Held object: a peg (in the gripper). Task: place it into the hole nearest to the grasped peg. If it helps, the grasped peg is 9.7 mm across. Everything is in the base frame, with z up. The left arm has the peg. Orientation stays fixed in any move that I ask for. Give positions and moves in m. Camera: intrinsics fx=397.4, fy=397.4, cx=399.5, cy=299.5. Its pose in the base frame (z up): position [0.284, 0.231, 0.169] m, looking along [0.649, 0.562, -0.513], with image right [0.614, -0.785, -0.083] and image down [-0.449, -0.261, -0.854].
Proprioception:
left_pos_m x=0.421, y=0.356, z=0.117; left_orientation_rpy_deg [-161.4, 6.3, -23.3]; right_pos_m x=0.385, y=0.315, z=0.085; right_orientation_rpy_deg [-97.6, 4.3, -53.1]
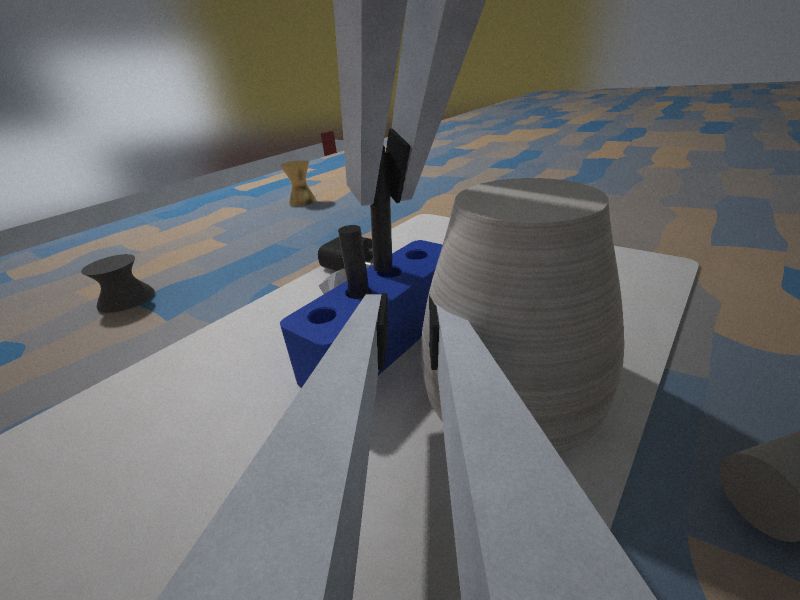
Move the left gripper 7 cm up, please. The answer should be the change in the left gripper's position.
x=0.000, y=0.000, z=0.070

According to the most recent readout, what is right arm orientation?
[-97.6, 4.3, -53.1]

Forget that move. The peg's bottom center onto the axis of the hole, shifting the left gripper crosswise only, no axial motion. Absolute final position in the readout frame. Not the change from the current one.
x=0.423, y=0.353, z=0.117
